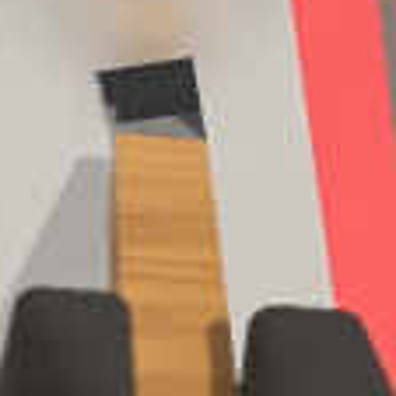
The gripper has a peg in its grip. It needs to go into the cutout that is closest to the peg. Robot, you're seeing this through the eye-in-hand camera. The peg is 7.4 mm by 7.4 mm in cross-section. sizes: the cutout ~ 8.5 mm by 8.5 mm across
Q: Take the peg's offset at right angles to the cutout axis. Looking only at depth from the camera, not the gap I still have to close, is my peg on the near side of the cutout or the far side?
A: It's on the far side.

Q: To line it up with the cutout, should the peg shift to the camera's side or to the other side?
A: the camera's side

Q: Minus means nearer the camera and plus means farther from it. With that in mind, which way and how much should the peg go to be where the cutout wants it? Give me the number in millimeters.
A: -2.2 mm

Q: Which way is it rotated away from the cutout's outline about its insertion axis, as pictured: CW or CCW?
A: CW

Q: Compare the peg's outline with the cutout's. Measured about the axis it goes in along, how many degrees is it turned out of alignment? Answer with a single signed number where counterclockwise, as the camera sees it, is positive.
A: -15 degrees

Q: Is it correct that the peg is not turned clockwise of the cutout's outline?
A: No
